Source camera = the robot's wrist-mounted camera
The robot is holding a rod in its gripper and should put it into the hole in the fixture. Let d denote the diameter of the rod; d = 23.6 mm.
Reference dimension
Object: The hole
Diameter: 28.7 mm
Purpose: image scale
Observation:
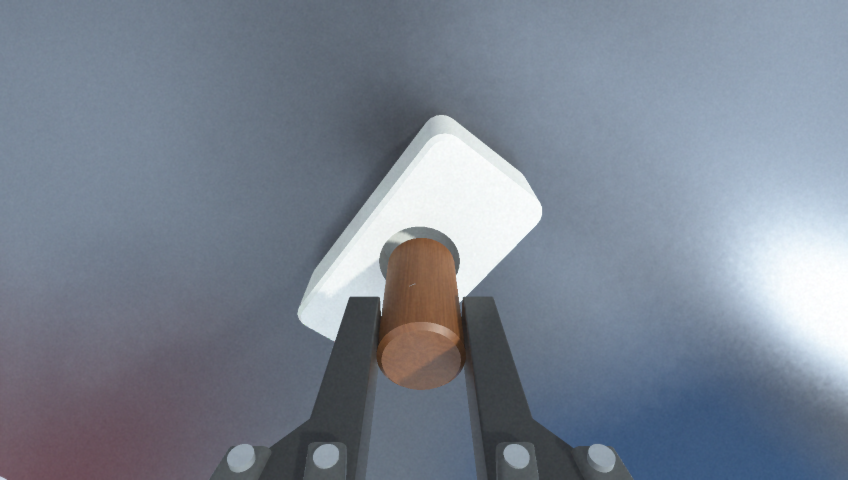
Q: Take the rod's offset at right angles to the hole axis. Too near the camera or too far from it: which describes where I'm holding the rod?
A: Too far from it.

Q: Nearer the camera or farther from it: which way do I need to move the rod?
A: Nearer the camera.

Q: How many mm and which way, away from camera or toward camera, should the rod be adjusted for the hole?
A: 1.0 mm toward the camera.
